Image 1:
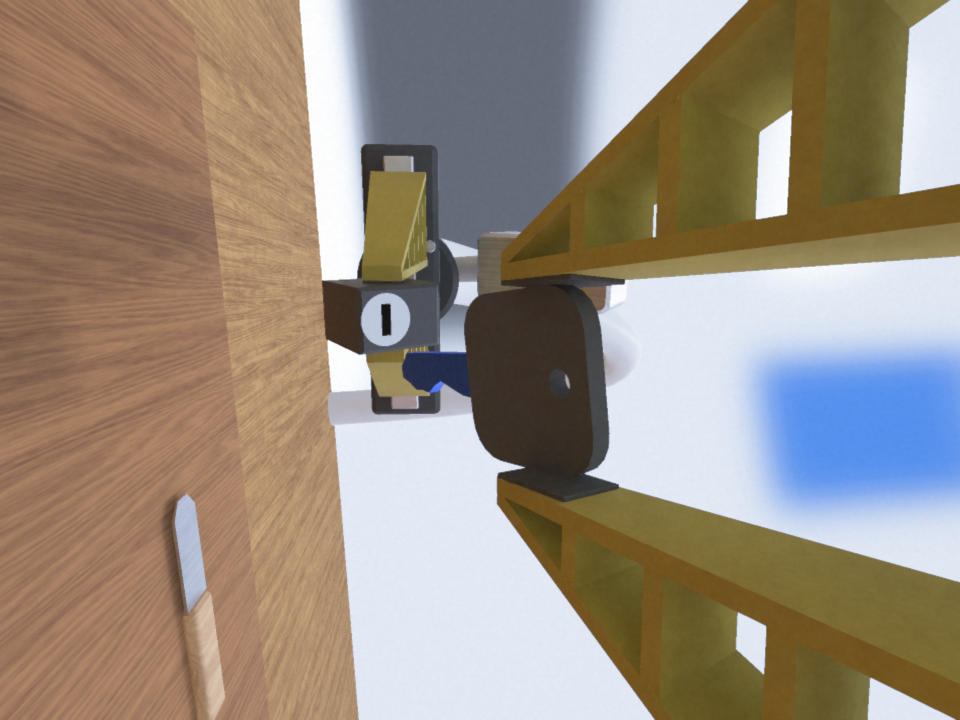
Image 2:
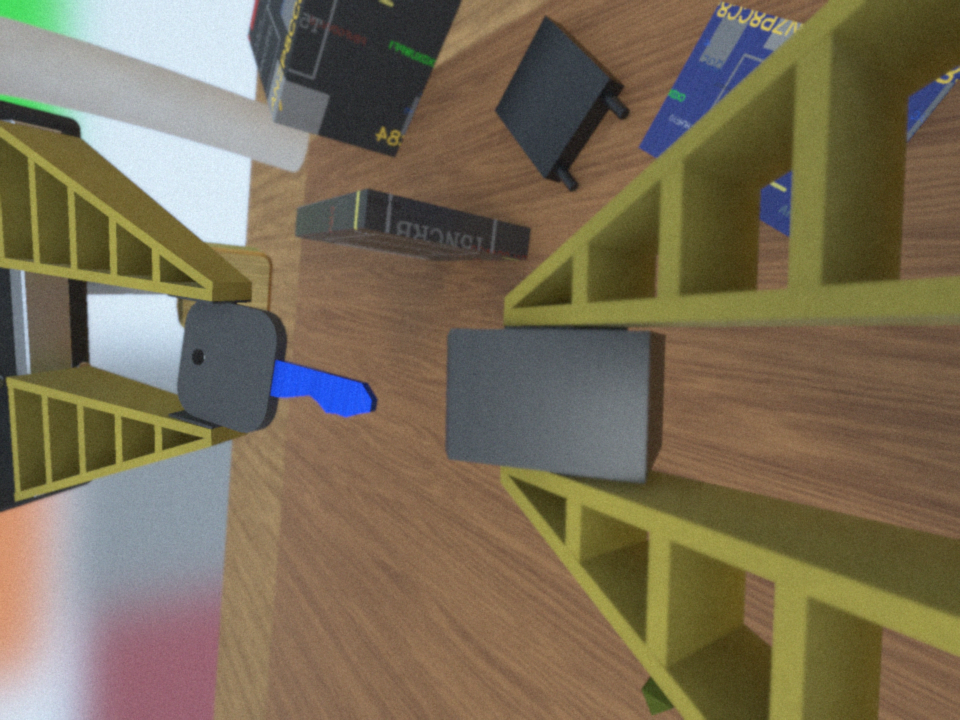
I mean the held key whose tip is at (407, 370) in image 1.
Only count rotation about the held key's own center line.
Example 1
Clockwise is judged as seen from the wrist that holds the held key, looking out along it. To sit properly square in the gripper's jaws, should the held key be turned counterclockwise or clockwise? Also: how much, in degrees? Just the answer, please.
Clockwise, 7 deg
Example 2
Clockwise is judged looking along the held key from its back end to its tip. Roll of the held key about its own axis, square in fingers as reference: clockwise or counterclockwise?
Counterclockwise
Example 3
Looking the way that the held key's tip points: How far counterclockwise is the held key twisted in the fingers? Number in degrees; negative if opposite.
7
